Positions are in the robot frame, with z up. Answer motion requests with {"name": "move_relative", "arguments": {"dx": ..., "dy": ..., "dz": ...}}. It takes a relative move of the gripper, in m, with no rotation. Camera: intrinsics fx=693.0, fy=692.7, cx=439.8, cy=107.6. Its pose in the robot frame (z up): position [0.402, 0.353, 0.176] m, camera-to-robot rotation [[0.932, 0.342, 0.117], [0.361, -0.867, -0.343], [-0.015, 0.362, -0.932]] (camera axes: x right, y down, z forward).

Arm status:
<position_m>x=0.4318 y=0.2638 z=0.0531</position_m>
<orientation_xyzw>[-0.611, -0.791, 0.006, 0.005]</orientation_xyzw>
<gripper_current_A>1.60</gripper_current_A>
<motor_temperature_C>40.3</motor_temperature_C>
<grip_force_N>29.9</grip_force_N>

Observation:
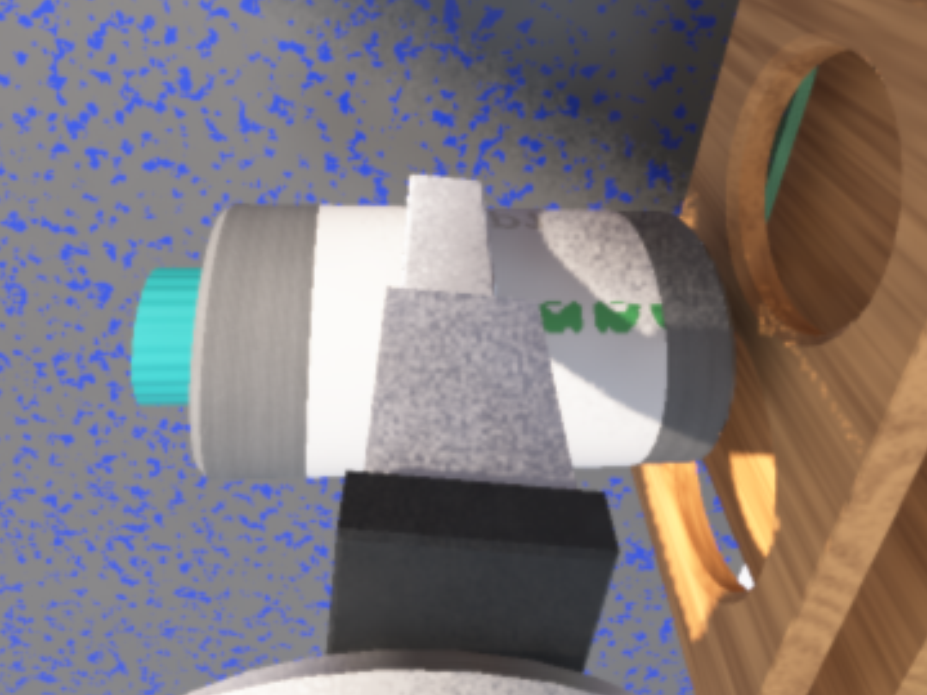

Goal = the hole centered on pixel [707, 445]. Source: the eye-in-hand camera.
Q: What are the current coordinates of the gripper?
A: x=0.4318 y=0.2638 z=0.0531
